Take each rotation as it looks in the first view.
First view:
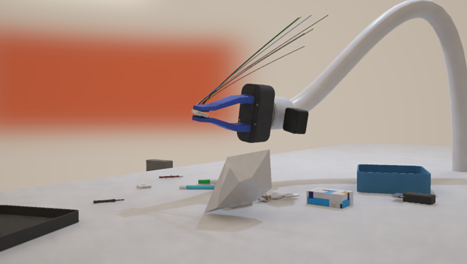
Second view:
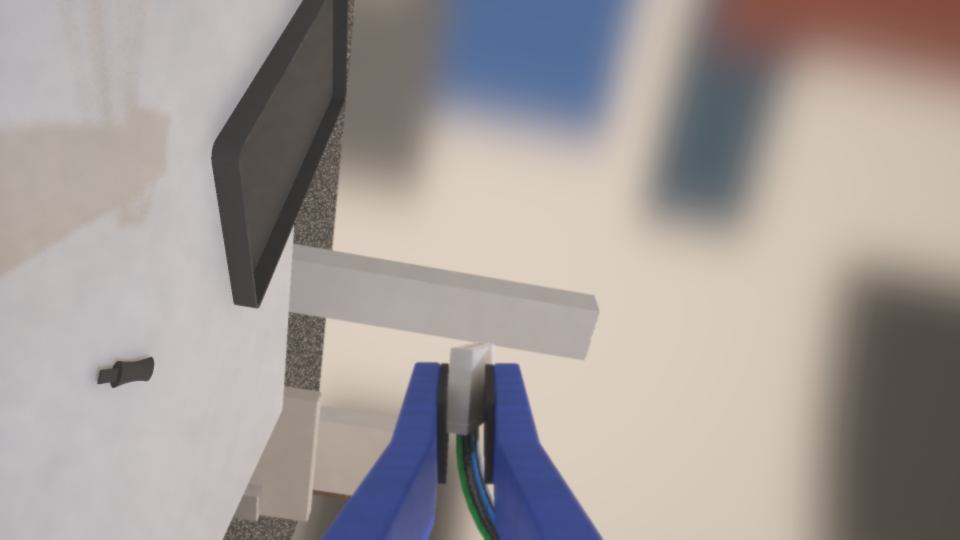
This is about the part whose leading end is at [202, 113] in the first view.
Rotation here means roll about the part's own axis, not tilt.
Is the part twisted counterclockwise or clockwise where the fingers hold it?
clockwise
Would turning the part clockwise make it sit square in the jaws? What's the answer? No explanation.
no
